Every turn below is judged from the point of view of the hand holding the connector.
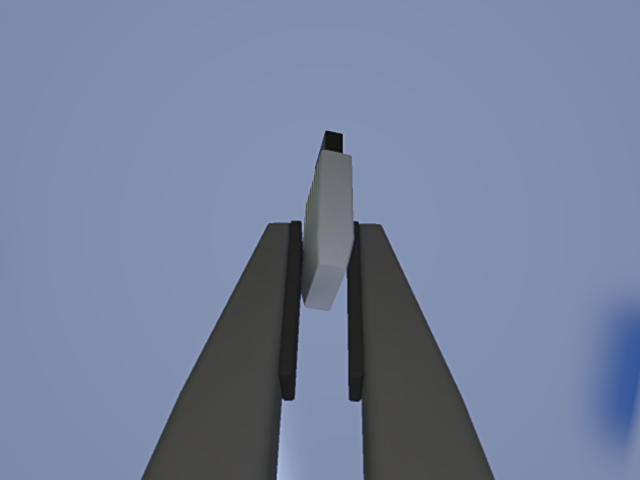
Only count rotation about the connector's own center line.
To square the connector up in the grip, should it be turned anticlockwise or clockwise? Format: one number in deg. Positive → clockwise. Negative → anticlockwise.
-13

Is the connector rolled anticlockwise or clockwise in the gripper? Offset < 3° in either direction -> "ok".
Clockwise
